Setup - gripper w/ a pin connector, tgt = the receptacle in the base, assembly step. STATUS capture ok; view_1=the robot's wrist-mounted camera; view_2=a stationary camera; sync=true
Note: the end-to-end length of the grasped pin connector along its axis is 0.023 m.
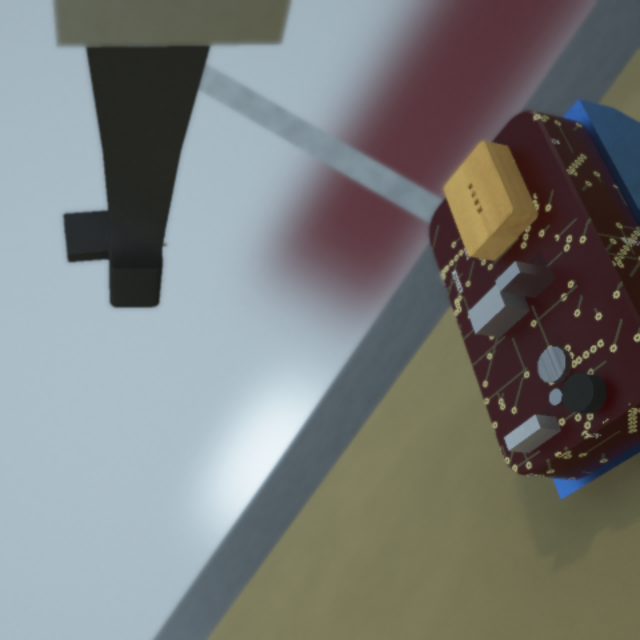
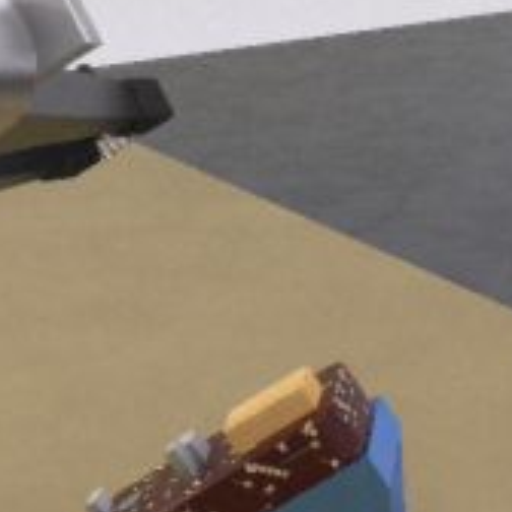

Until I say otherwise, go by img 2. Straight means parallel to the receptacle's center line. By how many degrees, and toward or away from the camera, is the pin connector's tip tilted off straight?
16 degrees, toward the camera.
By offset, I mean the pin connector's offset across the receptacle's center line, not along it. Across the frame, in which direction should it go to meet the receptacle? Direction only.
left
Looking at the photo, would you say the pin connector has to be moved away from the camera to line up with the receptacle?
No
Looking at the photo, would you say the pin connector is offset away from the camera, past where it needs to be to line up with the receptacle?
Yes
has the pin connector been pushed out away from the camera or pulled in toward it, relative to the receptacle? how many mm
pushed out away from the camera, 23.6 mm
